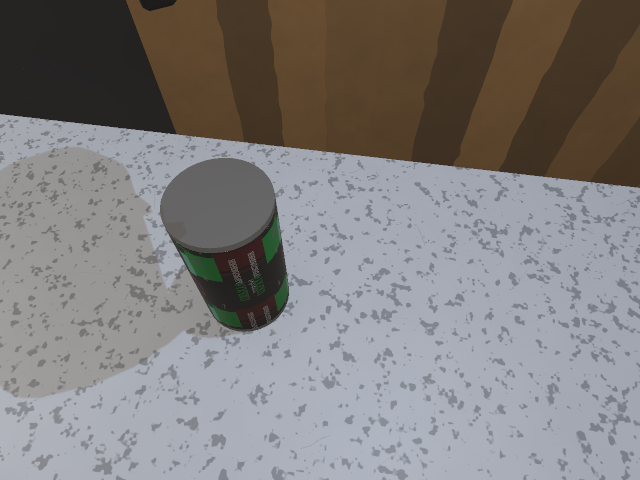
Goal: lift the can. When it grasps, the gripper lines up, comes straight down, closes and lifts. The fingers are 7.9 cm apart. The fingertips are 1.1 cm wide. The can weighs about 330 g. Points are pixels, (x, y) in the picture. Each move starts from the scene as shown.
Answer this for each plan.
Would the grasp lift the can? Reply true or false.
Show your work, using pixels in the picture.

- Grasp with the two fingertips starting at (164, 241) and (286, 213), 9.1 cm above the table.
Way in: clear.
The fingers overlap it by 3.1 cm from their tips.
Width at the pads: 6.5 cm
Once gripped, the pads press on it head-on.
Weight: about 330 g
Center of mass: (235, 254), 0.3 cm horizontally from the middle of where it's gripped
The pads can hold that.
Answer: true

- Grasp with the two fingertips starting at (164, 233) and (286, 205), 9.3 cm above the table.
Way in: clear.
The fingers overlap it by 2.9 cm from their tips.
Width at the pads: 6.5 cm
Once gripped, the pads press on it head-on.
Weight: about 330 g
Center of mass: (235, 254), 0.7 cm horizontally from the middle of where it's gripped
The pads can hold that.
Answer: true

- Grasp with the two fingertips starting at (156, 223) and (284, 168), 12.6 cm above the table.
Way in: clear.
Between the pads: nothing. They close 0.4 cm short of it.
Answer: false

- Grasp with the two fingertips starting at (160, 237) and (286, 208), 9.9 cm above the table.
Way in: clear.
The fingers overlap it by 2.3 cm from their tips.
Width at the pads: 6.5 cm
Once gripped, the pads press on it head-on.
Weight: about 330 g
Center of mass: (235, 254), 0.2 cm horizontally from the middle of where it's gripped
The pads can hold that.
Answer: true

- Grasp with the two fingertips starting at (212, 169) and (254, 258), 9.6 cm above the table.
Way in: a finger hits the can at (252, 235).
Answer: false
